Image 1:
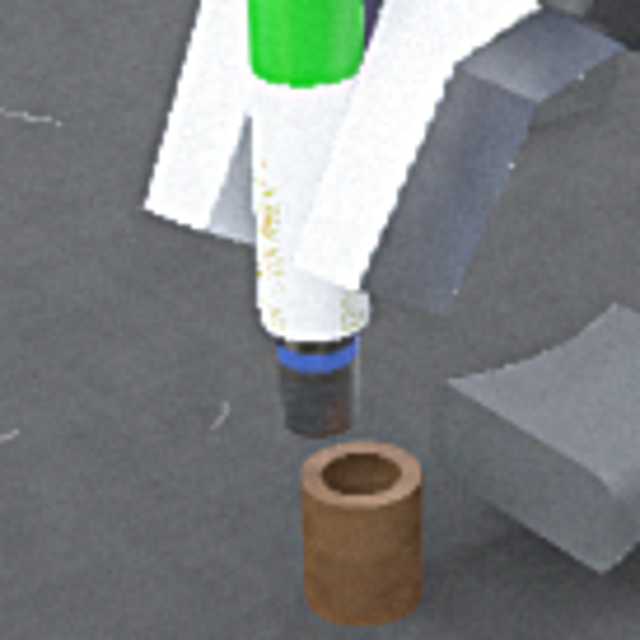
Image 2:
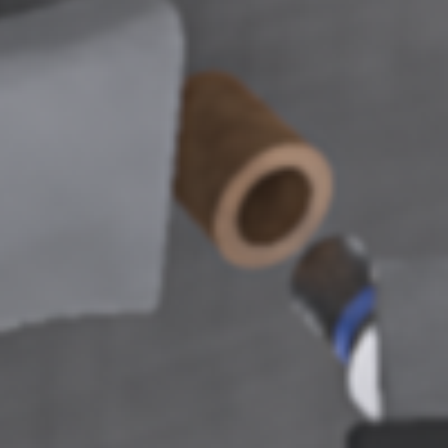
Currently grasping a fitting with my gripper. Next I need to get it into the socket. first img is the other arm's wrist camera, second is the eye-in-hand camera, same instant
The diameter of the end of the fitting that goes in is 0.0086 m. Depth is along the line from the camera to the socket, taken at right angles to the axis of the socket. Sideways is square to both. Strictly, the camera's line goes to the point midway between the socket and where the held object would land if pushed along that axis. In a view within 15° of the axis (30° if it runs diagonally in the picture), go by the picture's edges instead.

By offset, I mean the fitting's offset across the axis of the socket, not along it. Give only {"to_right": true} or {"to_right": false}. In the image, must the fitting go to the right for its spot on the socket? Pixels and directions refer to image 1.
{"to_right": true}
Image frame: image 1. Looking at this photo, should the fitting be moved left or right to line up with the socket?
It should be moved right.
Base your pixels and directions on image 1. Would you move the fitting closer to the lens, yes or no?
Yes
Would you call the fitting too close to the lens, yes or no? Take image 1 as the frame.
No
